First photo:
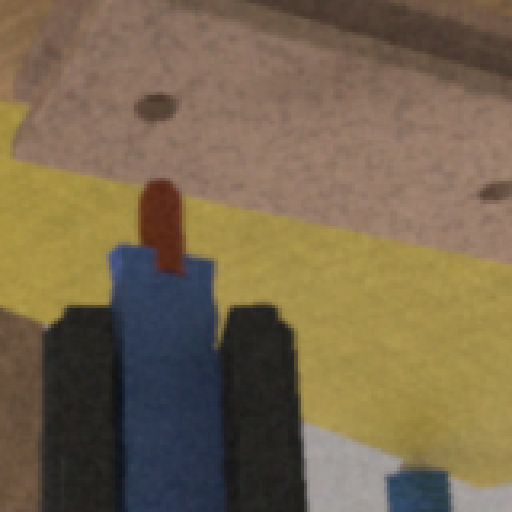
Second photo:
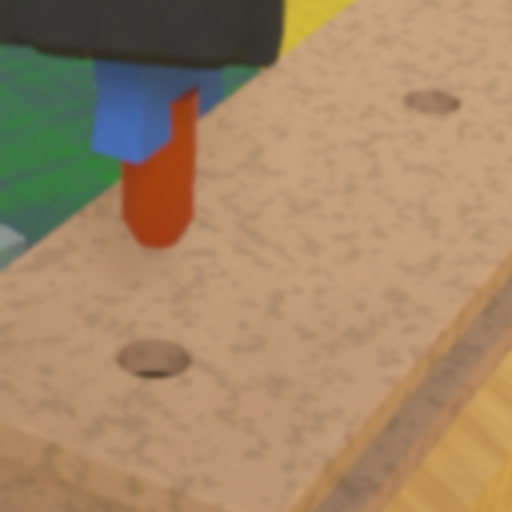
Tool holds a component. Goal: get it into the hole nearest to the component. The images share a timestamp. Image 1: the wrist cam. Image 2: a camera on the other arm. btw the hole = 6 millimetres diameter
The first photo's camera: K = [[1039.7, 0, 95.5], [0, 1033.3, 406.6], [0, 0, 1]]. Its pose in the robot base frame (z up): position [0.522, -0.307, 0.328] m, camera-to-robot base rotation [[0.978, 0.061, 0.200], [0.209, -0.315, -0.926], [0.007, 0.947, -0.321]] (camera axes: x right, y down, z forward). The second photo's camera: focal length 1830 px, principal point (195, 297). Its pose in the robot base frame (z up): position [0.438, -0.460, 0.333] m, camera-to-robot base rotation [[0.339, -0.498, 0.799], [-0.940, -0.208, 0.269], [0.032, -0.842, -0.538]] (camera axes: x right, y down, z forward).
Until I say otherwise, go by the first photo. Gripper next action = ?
It's lined up and straight, so guide it straight in.
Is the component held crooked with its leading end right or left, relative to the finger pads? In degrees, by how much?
0°
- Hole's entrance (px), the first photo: (157, 109)
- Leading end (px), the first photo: (160, 186)
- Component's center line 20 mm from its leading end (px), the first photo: (164, 331)
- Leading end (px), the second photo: (157, 237)
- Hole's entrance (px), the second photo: (154, 355)
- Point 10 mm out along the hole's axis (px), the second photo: (156, 251)
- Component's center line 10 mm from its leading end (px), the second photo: (159, 124)
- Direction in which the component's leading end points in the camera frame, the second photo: [-0.03, 0.84, 0.54]
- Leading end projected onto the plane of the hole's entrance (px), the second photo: (154, 355)
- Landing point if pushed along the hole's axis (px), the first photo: (157, 109)
